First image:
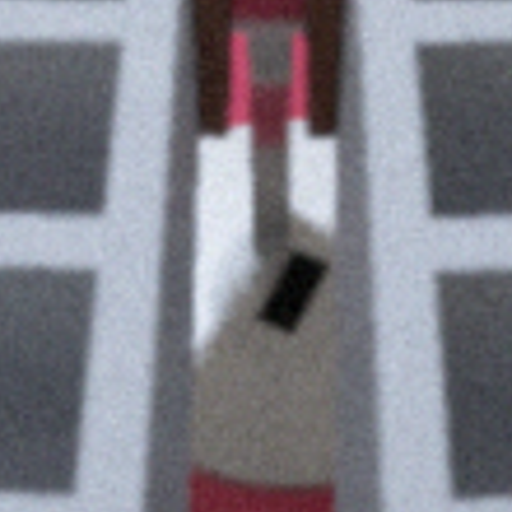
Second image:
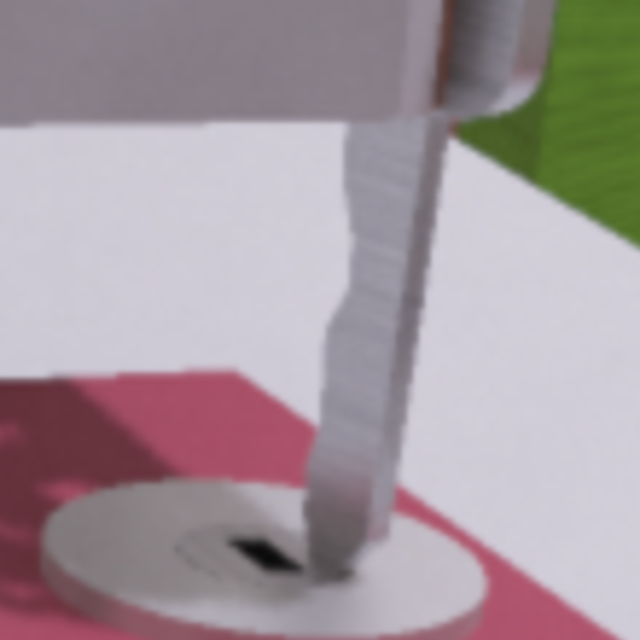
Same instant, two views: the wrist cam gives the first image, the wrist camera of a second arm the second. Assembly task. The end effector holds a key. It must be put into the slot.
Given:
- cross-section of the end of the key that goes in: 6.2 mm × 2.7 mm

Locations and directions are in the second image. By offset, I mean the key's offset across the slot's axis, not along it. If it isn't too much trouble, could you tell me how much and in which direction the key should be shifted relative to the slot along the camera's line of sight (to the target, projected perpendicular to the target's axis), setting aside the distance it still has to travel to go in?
1.1 mm away from the camera
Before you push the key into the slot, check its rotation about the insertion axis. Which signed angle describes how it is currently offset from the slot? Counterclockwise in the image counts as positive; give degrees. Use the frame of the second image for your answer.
+25°
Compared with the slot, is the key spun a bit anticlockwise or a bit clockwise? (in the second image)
anticlockwise
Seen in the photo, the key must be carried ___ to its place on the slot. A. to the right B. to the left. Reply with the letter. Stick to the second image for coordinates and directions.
B
